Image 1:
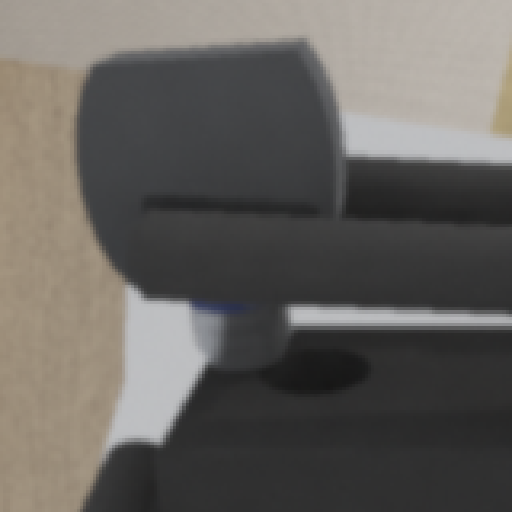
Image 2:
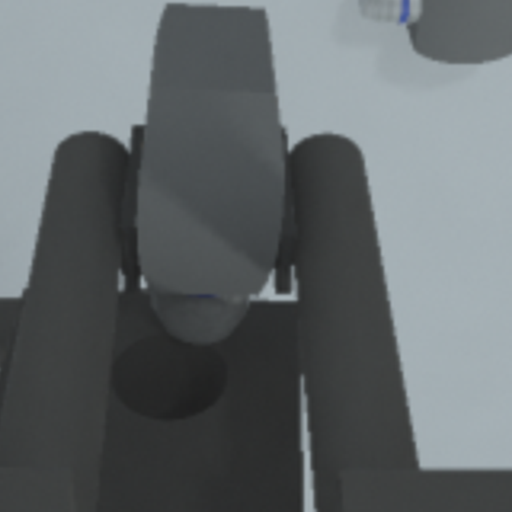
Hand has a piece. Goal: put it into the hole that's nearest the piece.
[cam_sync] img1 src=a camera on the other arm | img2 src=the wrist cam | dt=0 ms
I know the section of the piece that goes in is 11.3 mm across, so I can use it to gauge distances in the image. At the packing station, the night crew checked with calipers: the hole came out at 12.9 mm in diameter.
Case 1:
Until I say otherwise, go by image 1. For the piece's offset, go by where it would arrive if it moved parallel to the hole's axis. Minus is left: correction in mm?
8 mm
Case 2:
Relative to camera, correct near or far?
Near
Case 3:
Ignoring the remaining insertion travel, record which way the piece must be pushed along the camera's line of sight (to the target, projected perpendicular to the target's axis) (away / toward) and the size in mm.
Toward, 4 mm
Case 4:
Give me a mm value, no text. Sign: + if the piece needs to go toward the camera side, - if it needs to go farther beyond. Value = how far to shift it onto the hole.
4
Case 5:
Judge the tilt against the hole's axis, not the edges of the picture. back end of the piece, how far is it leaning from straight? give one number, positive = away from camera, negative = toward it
+3°
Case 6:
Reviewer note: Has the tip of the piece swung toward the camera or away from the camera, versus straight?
The tip has swung 3° toward the camera.
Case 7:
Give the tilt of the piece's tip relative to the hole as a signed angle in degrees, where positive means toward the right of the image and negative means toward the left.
+3°
